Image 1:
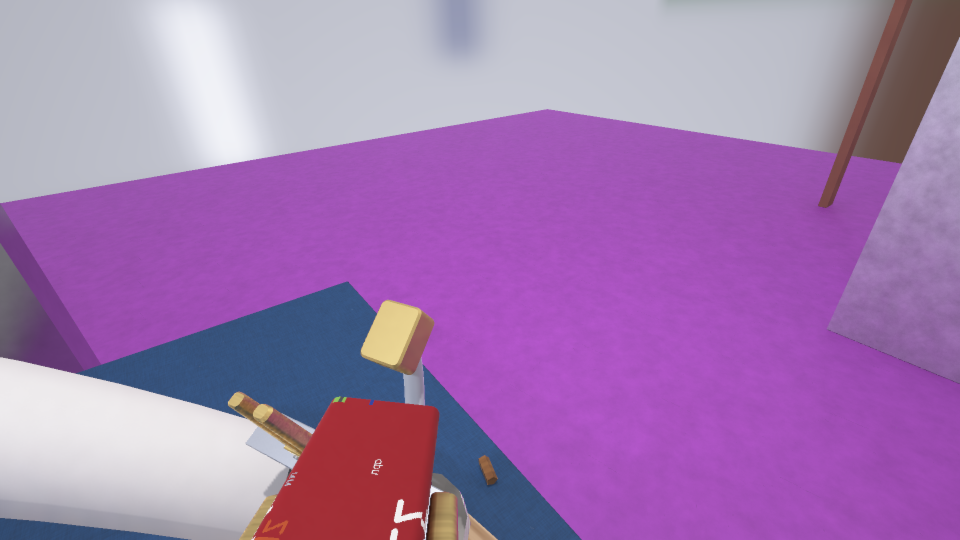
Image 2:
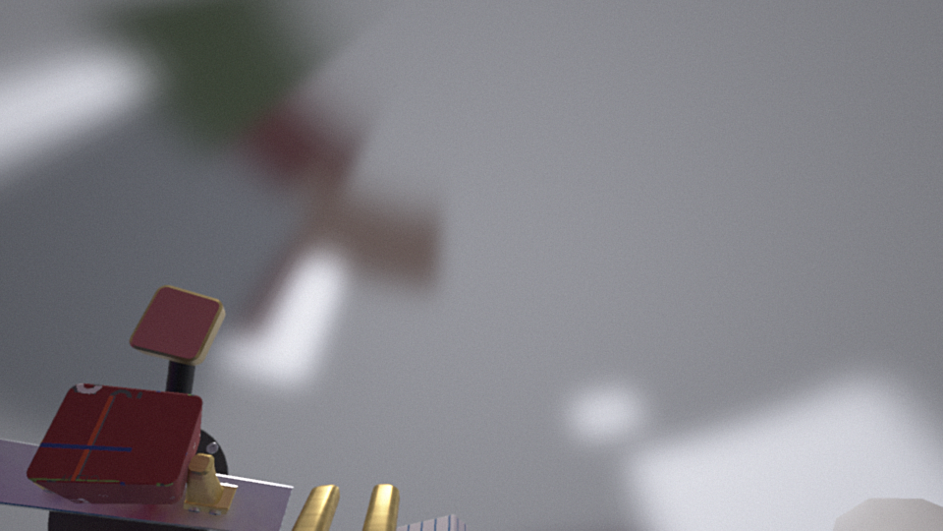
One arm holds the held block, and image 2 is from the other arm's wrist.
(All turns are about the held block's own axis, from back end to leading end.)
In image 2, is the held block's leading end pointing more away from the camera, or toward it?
toward

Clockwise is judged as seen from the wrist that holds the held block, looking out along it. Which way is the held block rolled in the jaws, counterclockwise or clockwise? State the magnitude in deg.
7 degrees clockwise
